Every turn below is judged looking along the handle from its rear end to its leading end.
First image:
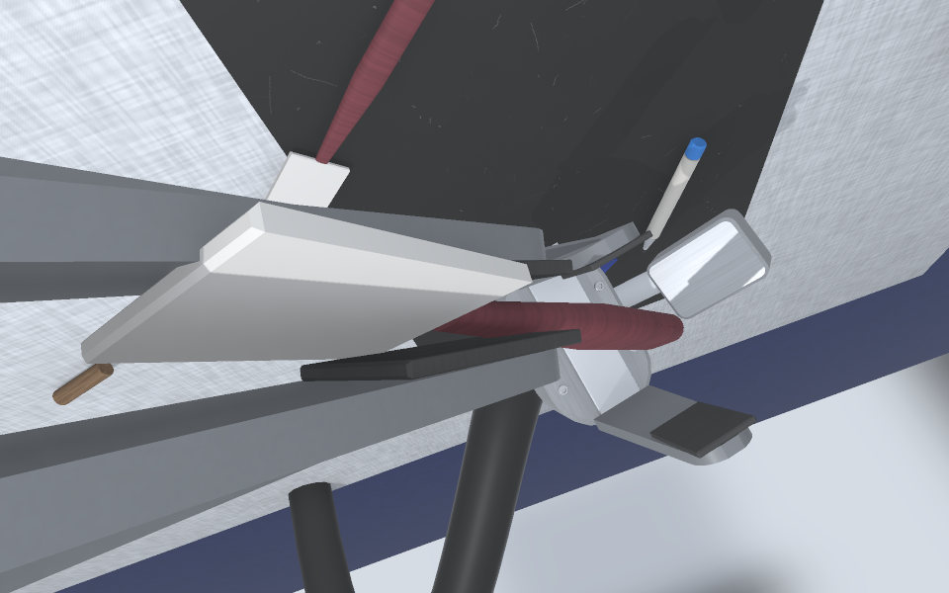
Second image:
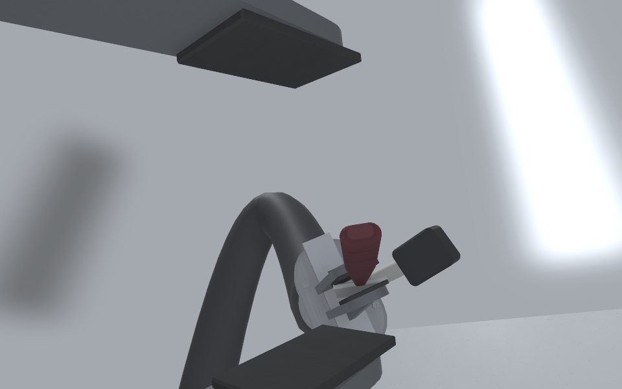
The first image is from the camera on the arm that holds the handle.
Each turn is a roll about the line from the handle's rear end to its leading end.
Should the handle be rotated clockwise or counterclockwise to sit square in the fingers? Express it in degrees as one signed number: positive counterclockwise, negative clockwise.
-15.7
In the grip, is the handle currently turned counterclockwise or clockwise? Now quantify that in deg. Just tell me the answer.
counterclockwise, 15.7 deg
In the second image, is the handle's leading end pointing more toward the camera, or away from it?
toward
